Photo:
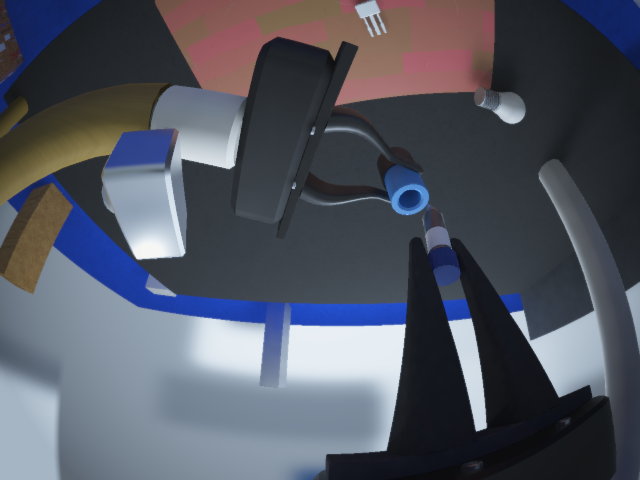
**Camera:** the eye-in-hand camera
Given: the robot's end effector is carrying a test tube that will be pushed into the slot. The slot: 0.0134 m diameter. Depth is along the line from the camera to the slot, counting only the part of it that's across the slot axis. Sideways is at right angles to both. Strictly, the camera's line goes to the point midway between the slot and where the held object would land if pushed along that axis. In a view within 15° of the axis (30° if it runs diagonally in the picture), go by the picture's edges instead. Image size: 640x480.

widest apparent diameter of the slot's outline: 23 px
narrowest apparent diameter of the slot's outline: 18 px
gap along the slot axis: 8.1 mm
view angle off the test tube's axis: 37 deg
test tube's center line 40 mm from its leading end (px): [442, 261]
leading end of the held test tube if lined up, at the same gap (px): [414, 209]
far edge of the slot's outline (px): [414, 208]
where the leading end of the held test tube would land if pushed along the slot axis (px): [425, 197]
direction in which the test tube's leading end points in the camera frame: [0.19, -0.68, 0.71]
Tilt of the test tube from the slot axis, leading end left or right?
right
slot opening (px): [410, 200]
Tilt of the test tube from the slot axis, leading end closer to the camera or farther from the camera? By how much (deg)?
farther, 8 deg
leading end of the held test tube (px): [429, 206]
